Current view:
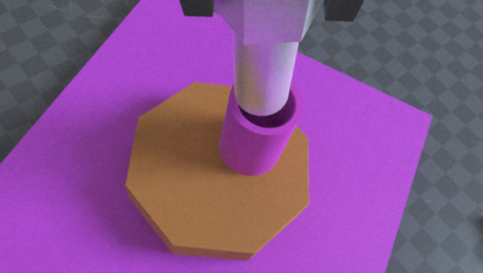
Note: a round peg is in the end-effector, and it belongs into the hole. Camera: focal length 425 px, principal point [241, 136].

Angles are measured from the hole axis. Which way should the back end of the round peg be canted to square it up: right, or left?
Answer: It should be canted right.

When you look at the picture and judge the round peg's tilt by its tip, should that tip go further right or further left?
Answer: The tip should go further left.

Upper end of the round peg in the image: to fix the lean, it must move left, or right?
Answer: right

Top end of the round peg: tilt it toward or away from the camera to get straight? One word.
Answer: away

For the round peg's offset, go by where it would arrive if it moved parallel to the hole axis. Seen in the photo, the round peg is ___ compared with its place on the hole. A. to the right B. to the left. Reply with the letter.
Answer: B

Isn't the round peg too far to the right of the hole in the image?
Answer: No
